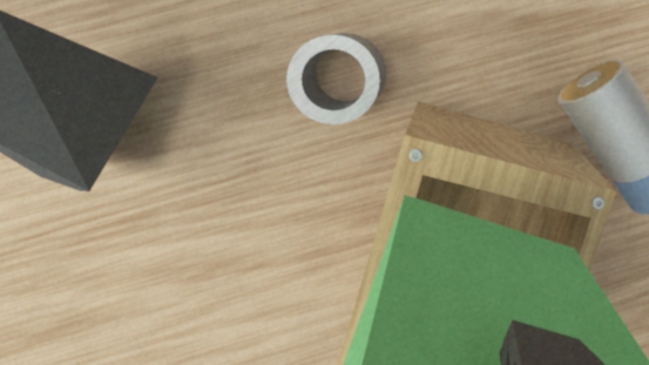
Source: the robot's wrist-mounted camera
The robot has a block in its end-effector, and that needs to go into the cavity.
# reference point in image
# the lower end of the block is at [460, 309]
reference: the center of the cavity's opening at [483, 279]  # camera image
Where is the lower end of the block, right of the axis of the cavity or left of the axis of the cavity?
Left
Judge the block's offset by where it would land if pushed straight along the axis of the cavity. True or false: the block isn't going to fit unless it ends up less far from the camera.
False
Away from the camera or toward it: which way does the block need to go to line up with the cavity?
away
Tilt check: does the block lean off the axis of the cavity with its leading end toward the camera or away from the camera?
Away
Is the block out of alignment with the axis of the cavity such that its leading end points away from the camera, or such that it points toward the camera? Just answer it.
Away
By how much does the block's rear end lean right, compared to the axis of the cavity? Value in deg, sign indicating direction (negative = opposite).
2
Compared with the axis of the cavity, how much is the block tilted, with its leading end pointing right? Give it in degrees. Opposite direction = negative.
-2
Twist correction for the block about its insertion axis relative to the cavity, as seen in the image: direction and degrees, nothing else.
counterclockwise 4°
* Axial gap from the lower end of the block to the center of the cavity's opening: 15.7 mm
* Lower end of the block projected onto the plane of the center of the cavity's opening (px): [459, 278]
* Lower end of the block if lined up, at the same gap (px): [486, 310]
